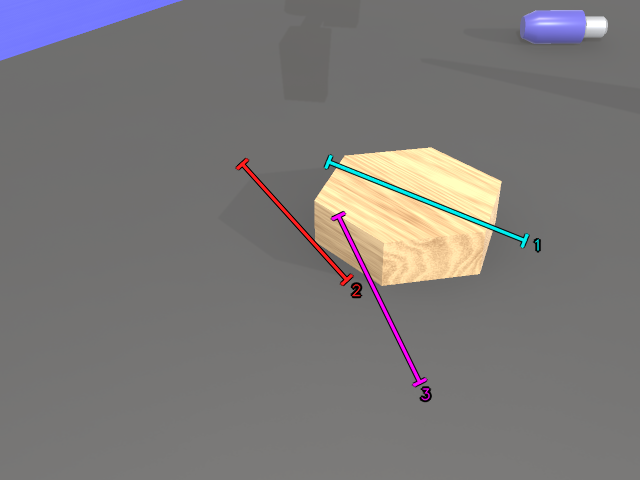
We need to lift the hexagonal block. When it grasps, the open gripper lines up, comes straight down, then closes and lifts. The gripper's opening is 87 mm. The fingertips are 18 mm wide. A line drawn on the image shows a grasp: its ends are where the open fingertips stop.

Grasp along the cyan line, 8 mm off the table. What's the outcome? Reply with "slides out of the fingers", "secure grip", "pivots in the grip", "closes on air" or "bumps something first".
secure grip
